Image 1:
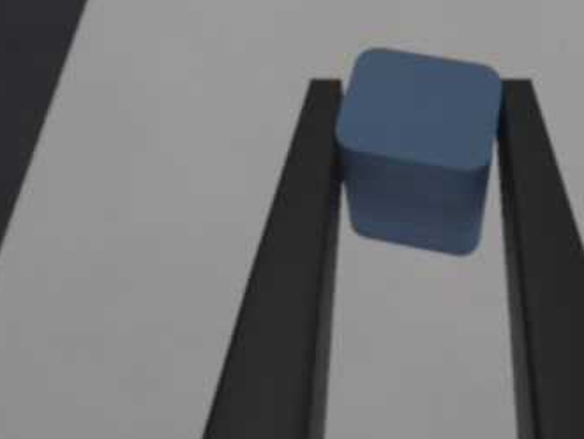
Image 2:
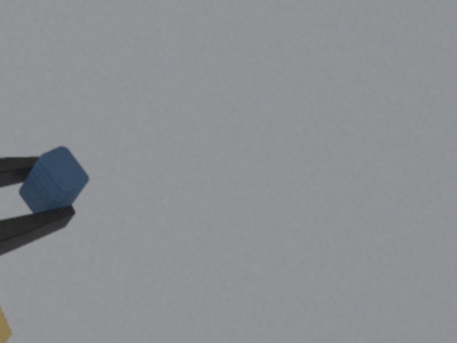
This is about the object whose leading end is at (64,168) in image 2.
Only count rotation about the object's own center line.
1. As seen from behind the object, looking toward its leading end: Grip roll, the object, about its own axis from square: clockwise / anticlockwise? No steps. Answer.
clockwise

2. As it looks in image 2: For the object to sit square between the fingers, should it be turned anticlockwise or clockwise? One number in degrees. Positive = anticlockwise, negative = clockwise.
-11
